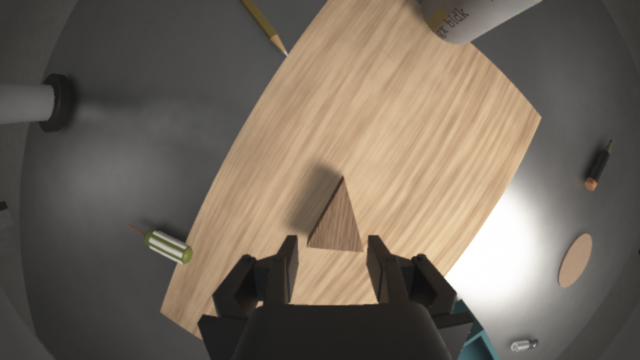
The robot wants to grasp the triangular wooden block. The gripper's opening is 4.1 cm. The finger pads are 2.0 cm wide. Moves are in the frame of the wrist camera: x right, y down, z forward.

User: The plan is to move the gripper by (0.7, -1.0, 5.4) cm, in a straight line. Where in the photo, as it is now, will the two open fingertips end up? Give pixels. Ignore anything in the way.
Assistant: (312, 219) and (363, 219)

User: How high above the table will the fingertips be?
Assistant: 3.8 cm

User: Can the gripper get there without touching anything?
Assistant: Yes

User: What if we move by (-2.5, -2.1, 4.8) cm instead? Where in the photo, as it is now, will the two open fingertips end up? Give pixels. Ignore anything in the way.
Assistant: (270, 207) and (323, 207)

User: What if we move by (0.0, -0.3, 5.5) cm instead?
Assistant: (303, 228) and (354, 228)

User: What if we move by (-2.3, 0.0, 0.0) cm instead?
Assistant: (261, 249) and (329, 251)

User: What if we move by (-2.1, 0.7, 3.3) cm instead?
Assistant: (273, 246) and (329, 247)
